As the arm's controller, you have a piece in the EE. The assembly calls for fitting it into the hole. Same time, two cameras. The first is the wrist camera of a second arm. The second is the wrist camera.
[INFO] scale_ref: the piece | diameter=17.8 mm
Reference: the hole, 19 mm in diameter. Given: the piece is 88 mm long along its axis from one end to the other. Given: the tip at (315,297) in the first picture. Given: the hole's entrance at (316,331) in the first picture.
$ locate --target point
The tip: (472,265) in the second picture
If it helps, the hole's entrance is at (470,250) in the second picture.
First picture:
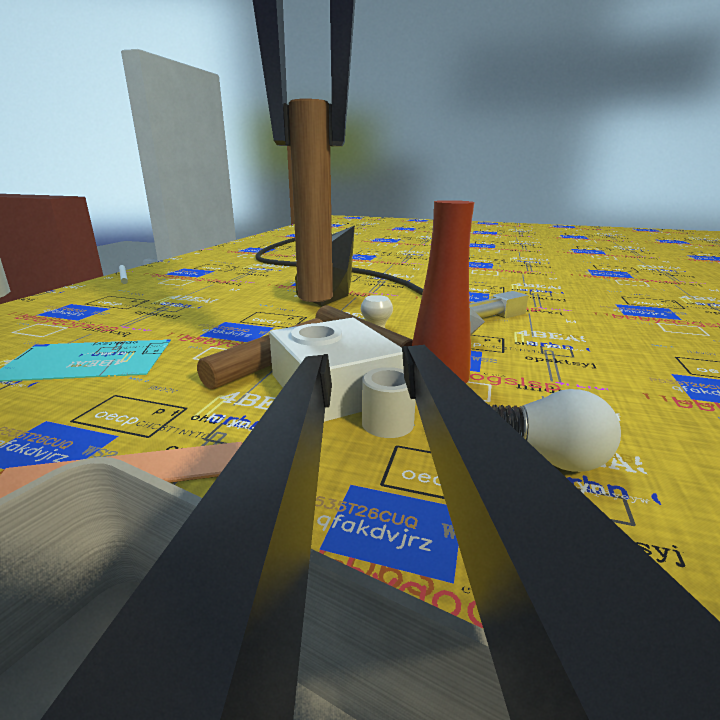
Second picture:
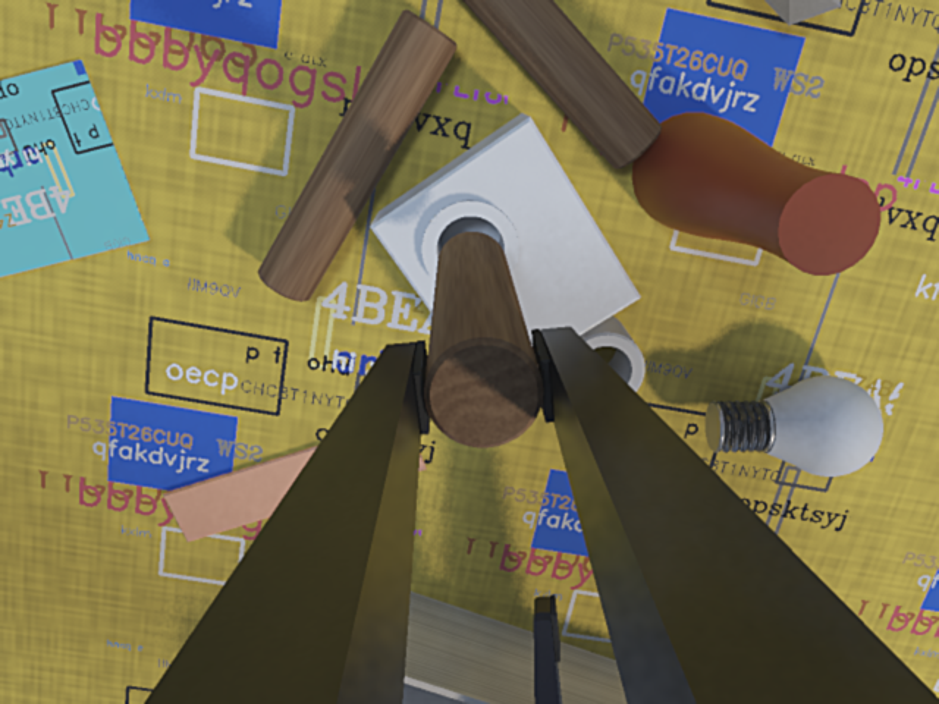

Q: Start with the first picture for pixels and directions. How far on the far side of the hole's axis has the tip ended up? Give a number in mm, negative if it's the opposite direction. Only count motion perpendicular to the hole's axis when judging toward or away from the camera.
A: -0.1
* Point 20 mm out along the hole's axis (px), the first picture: (315,295)
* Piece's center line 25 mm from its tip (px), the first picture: (313,248)
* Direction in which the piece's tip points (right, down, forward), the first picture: [-0.01, 0.92, 0.40]
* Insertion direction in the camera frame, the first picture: [-0.01, 0.91, 0.41]
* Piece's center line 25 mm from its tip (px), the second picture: (474,290)
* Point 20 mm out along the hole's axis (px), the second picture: (472,266)
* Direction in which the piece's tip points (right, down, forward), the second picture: [-0.02, -0.32, 0.95]
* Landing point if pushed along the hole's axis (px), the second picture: (470,250)
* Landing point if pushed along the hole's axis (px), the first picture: (316,331)
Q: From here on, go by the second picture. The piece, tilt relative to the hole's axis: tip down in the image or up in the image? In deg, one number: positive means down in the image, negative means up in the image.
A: 0
